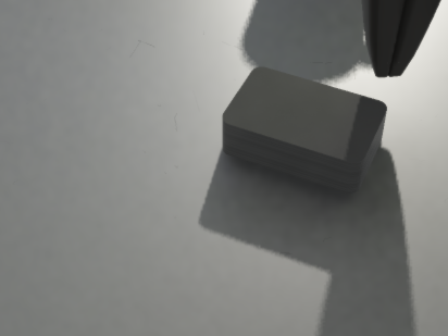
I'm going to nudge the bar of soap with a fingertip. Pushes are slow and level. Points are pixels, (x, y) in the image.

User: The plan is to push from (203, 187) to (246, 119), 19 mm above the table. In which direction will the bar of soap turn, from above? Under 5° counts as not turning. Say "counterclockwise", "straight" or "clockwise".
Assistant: clockwise
